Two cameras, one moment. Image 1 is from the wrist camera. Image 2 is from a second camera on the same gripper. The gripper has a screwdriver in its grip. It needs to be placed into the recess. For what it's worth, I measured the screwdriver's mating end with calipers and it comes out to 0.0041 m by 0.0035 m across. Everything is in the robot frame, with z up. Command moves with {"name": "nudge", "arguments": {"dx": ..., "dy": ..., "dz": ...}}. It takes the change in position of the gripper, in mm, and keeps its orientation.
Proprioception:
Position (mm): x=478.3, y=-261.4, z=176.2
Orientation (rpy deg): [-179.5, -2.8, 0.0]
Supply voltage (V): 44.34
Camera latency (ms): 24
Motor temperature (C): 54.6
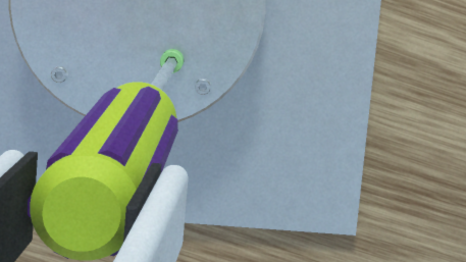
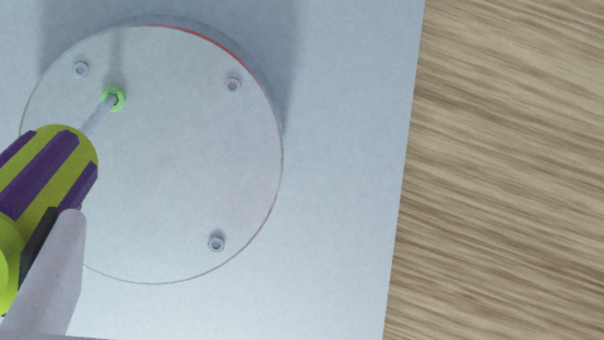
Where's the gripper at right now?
x=478.3, y=-261.4, z=176.2
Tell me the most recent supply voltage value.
44.34 V
